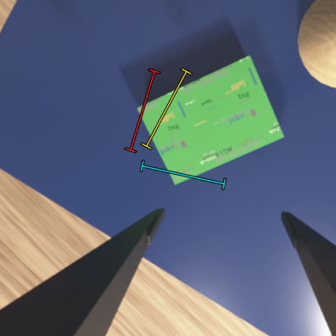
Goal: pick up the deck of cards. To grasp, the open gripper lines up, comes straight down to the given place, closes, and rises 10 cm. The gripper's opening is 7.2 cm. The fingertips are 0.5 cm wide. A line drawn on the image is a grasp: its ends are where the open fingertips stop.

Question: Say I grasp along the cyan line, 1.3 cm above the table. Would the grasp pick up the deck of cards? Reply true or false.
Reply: false
